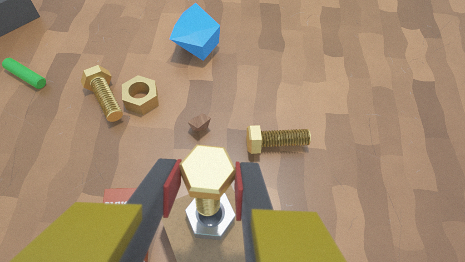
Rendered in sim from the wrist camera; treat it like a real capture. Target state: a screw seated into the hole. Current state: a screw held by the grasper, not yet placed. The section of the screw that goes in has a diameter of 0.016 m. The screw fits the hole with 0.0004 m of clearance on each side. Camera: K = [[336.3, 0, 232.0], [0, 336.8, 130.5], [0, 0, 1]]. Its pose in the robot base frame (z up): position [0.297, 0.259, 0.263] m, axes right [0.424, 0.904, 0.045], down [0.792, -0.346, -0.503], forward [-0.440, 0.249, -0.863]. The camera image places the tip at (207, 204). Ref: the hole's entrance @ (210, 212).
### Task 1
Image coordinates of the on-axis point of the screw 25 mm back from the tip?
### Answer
(207, 190)

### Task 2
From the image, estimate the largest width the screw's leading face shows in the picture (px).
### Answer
23

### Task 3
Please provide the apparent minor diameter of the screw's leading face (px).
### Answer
22

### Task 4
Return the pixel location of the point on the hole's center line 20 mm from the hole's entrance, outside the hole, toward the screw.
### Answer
(209, 203)

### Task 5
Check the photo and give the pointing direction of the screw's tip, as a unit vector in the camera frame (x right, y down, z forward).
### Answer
[-0.06, 0.51, 0.86]

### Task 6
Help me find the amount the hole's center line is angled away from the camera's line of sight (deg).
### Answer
17

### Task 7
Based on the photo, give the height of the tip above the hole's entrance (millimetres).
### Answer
22.1

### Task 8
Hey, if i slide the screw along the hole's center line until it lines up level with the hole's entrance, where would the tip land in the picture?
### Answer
(208, 214)

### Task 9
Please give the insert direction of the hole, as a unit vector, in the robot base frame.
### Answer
[0.00, 0.00, -1.00]

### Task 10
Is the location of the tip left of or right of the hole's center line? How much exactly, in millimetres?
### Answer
1.3 mm left

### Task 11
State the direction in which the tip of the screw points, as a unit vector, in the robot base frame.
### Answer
[0.00, -0.02, -1.00]

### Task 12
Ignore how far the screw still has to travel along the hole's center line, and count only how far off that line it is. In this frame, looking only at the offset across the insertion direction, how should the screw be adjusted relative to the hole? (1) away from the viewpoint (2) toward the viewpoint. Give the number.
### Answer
1

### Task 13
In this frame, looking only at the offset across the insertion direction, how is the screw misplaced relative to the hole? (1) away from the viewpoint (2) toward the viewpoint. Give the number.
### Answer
2
